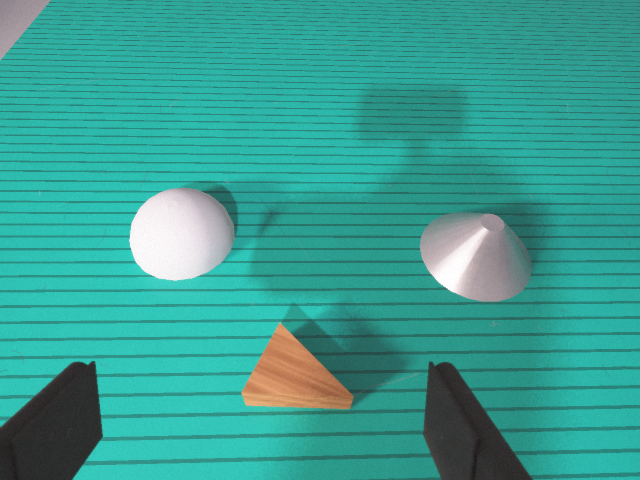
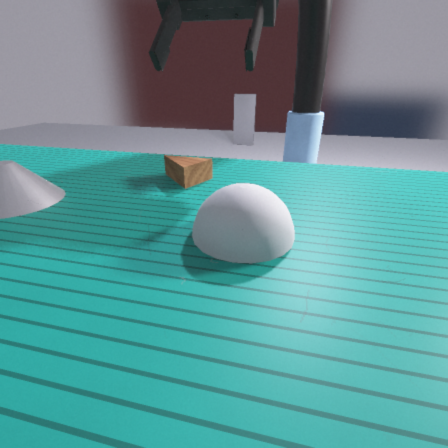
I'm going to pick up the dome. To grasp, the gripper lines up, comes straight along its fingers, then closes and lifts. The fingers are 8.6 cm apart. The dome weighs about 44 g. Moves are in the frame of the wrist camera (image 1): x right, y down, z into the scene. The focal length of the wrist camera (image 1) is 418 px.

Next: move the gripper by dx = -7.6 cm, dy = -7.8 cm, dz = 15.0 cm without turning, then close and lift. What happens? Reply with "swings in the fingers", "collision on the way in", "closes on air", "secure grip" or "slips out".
slips out

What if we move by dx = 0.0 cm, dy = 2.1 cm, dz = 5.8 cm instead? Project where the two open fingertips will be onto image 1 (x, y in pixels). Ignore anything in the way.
(175, 397) and (389, 396)

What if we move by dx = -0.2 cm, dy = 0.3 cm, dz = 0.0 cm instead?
(92, 410) and (419, 409)

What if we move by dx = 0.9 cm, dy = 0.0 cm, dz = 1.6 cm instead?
(158, 379) and (443, 379)

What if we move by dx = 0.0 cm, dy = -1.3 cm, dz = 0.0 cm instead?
(99, 351) and (425, 351)
